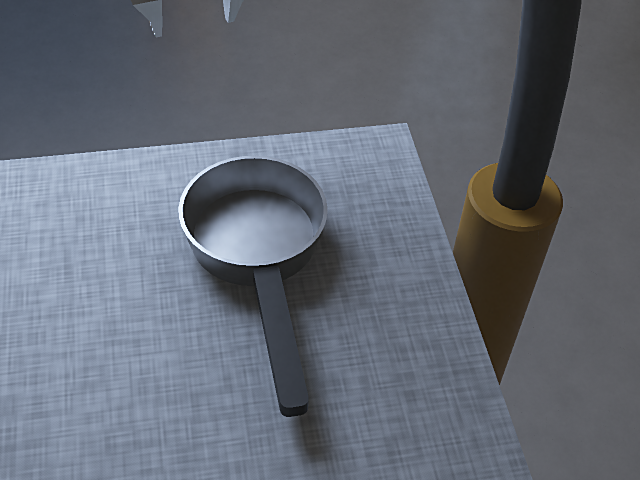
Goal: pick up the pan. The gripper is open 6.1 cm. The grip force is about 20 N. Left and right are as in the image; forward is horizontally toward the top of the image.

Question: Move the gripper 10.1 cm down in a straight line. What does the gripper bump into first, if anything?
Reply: Nothing
